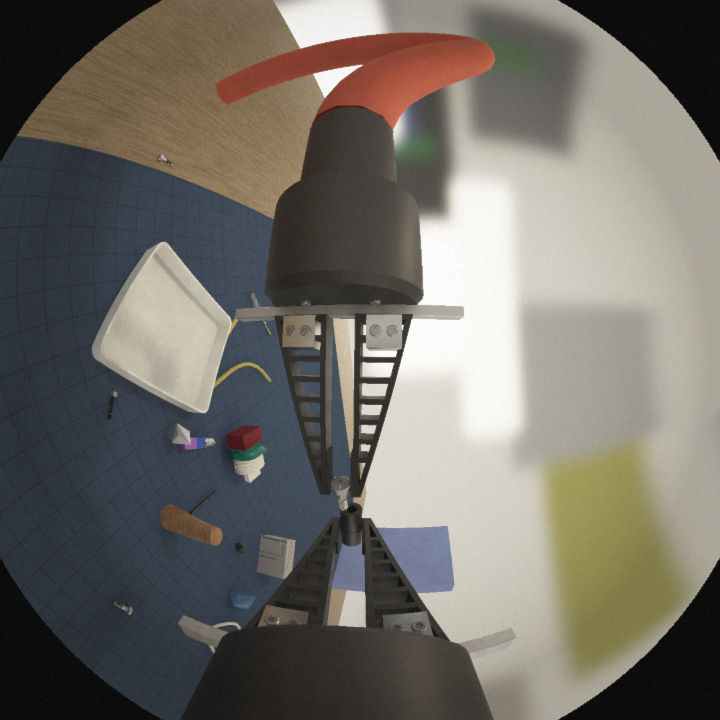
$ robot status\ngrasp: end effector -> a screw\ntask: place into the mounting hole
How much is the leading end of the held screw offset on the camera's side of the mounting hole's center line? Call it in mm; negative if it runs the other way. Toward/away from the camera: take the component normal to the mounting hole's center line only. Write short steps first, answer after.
Leading end at (342,506), mounting hole at (351,508)
Gap along the axis ≈ 2.6 mm
Pushed straight in, it lands at (343,510)
Its miss has a component of 1.2 px nearer to the camera
Scale that way ≈ 1.04 px/mm
Offset = 1.2 / 1.04 = 1.2 mm
=> 1.2

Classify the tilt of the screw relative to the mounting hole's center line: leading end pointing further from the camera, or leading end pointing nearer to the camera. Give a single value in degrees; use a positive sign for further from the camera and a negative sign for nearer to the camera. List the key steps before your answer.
If it were straight, the screw would be seen about 49° from end-on
It's seen about 34° from end-on
Its back end leans 49 - 34 = 15° nearer to the camera, so its leading end points further from the camera
=> 15
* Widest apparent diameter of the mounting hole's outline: 10 px
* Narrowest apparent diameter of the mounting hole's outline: 7 px
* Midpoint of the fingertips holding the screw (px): (341,492)
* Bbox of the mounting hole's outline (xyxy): [345, 505, 356, 512]
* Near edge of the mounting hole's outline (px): (351,512)
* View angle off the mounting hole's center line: 48°
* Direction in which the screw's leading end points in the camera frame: [0.01, 0.92, 0.40]
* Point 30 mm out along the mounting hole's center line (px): (350,469)
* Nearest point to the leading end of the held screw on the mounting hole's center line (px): (351,505)
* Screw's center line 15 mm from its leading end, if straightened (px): (342,487)
